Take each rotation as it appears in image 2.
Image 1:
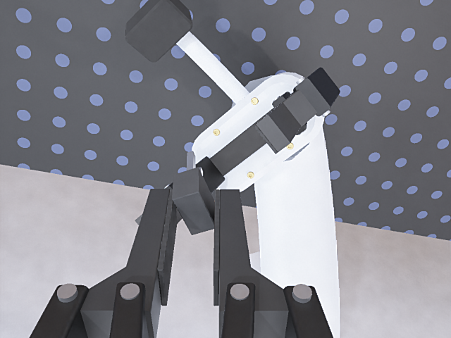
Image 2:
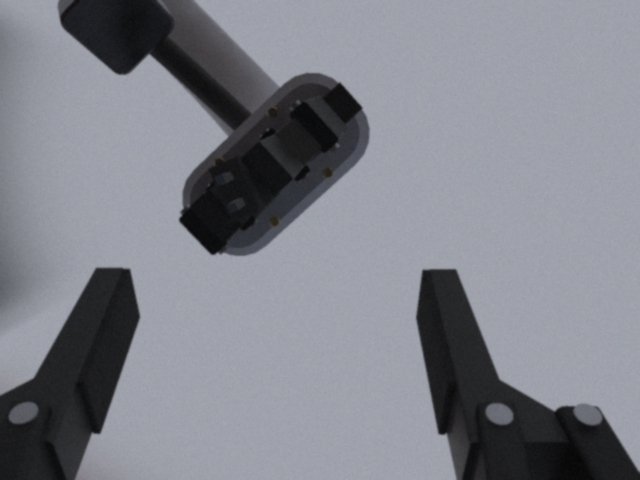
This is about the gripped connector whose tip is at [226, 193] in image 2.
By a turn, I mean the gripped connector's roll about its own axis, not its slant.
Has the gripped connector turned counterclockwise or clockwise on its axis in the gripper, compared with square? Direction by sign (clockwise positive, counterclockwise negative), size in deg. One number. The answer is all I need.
+19
